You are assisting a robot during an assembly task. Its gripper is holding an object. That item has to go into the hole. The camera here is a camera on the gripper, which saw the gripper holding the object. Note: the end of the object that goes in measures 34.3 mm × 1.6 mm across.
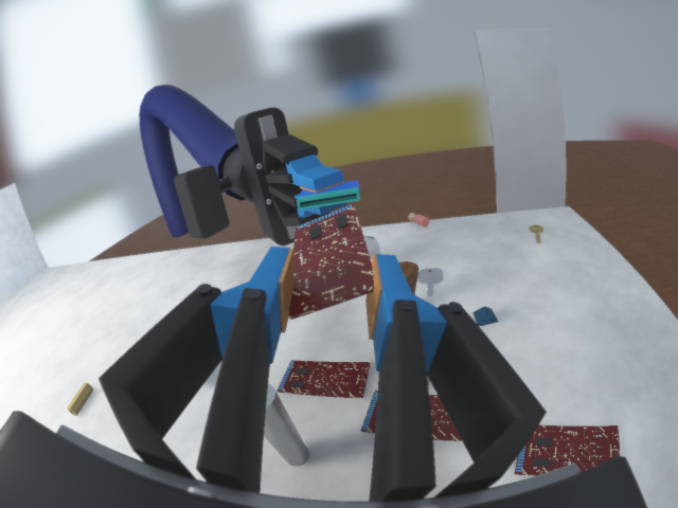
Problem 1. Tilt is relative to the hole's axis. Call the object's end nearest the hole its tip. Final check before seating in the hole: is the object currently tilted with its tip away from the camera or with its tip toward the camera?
It is tilted with its tip 3° toward the camera.
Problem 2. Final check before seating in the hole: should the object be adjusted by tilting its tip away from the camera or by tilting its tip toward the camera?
It should be adjusted by tilting its tip 3° away from the camera.
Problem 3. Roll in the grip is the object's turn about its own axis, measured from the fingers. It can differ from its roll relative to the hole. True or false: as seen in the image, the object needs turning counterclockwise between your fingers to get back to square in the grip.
False
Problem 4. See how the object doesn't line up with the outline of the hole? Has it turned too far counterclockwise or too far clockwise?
counterclockwise
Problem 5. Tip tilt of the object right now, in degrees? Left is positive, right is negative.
+8°
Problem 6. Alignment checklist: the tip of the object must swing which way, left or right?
right
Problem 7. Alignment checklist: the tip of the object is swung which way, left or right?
left
